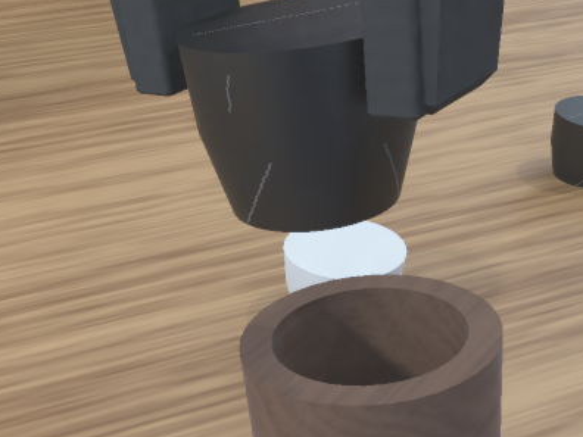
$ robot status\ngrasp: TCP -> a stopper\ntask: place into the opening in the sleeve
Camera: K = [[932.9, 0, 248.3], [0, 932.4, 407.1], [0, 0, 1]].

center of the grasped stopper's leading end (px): [316, 197]
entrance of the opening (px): [368, 332]
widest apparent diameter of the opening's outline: 198 px
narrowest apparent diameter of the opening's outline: 97 px
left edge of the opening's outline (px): [271, 341]
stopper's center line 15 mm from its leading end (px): [306, 93]
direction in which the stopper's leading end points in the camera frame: [0.13, 0.83, 0.55]
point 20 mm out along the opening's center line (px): [360, 215]
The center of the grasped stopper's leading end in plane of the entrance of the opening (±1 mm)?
no
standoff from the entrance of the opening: 24.2 mm
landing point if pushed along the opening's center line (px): [329, 342]
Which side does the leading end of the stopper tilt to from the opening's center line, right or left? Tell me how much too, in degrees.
0.0°
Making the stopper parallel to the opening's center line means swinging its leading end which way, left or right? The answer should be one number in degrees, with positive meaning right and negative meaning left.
0.0
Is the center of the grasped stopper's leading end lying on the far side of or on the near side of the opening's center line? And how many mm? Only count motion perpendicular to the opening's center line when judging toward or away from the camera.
near side, 1.9 mm
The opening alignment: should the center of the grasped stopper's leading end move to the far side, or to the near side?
far side
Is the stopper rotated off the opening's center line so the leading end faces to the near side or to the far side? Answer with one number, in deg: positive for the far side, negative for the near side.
0.0
